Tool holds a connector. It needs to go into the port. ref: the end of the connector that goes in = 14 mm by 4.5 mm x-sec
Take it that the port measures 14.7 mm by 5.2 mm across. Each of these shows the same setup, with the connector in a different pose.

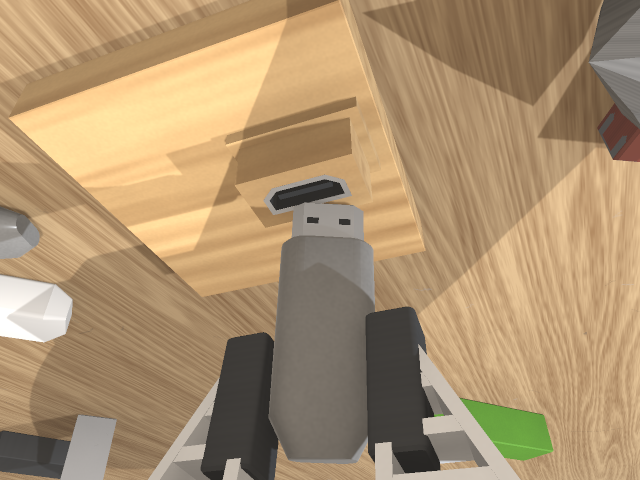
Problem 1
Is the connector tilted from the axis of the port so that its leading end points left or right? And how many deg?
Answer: right, 2°
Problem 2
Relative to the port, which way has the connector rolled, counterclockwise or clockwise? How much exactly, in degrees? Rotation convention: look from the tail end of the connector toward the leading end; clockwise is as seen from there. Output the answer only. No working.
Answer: clockwise, 24°
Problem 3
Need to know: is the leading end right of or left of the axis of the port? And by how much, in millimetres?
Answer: right, 5 mm

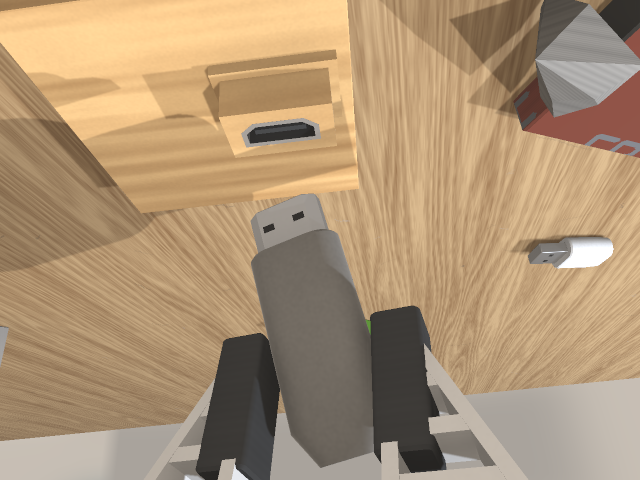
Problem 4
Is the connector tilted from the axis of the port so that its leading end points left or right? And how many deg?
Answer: left, 12°
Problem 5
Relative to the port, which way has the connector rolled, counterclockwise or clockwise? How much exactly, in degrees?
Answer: counterclockwise, 14°
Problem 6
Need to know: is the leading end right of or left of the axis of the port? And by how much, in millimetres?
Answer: 0 mm

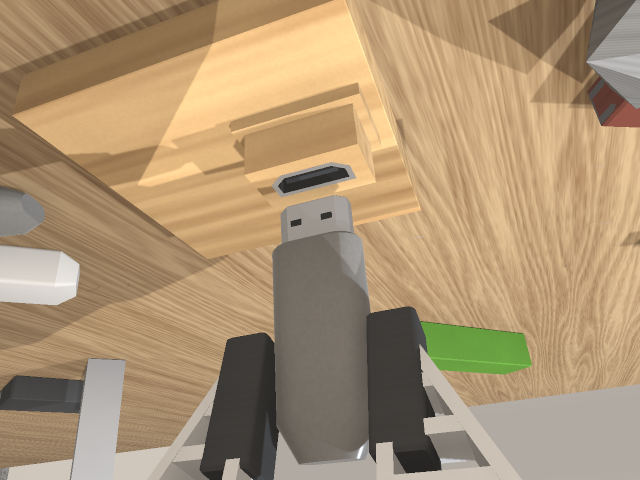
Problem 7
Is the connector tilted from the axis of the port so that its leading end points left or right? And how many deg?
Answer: 0°
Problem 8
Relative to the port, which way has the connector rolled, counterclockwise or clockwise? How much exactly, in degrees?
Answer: 0°
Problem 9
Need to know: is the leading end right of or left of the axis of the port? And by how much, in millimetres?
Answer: 0 mm

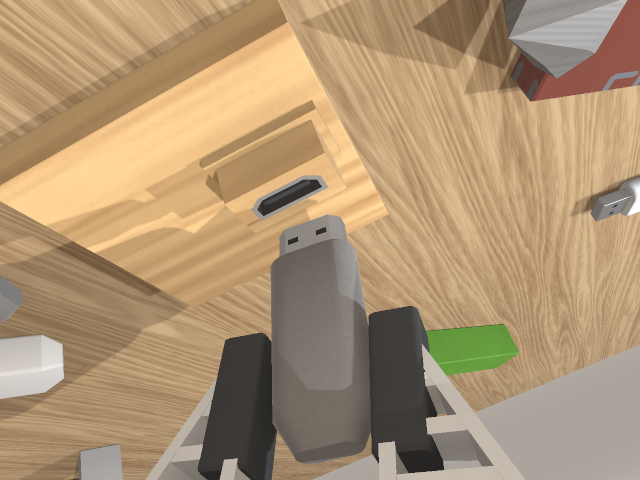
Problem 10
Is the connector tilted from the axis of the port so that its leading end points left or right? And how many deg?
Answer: right, 10°
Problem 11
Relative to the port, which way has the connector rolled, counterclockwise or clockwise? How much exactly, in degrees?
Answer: clockwise, 1°
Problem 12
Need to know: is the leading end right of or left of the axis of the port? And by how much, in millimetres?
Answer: right, 2 mm

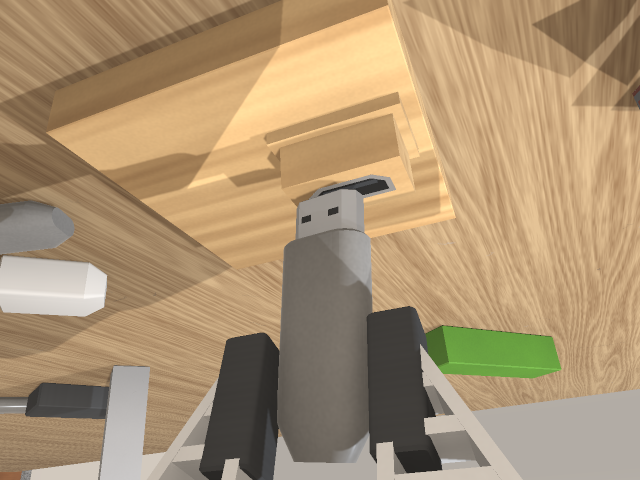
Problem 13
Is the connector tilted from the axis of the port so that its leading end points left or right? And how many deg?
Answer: right, 5°
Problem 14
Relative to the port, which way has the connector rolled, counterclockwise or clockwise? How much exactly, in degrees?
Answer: counterclockwise, 14°
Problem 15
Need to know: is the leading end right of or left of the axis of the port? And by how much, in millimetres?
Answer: left, 5 mm

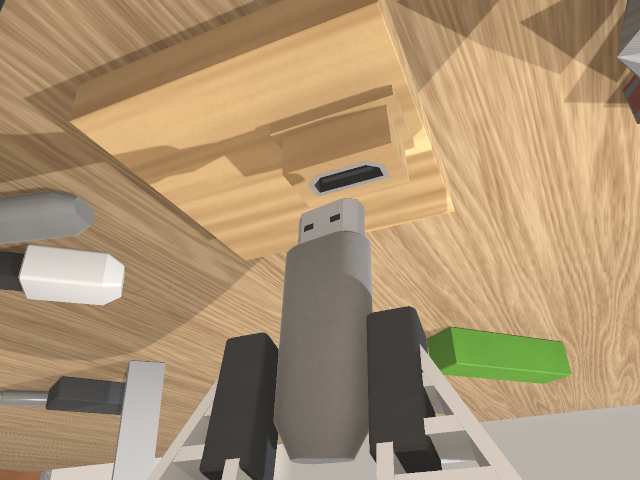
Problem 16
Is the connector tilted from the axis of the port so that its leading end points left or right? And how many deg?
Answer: right, 4°
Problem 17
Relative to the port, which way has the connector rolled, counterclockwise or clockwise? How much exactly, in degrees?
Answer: counterclockwise, 11°
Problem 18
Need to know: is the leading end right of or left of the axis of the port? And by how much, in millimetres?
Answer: left, 4 mm

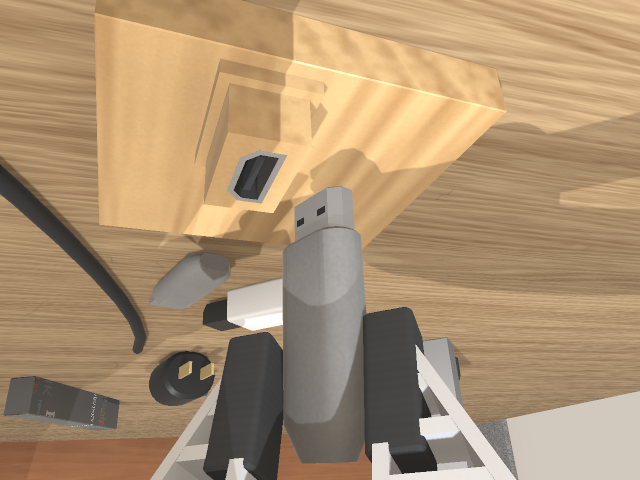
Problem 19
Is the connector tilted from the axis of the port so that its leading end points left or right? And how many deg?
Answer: right, 1°
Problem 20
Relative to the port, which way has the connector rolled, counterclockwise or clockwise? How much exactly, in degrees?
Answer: clockwise, 19°
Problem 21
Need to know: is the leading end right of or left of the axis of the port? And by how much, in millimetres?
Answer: right, 12 mm

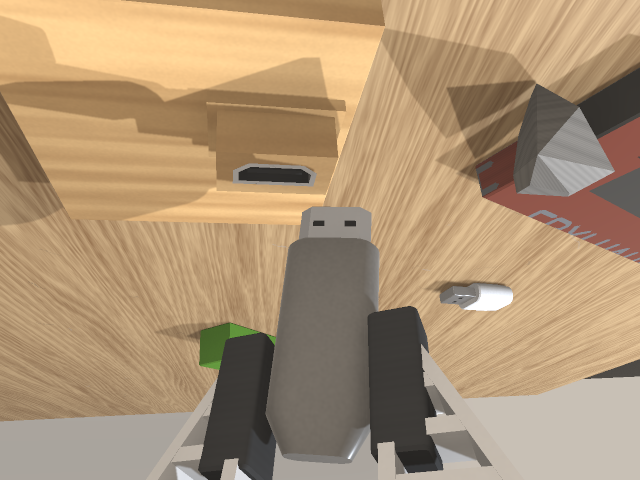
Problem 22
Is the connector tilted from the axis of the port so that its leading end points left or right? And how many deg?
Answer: right, 8°
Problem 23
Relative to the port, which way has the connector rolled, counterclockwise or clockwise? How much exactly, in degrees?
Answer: counterclockwise, 15°
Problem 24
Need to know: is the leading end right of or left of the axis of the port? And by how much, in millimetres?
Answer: right, 12 mm
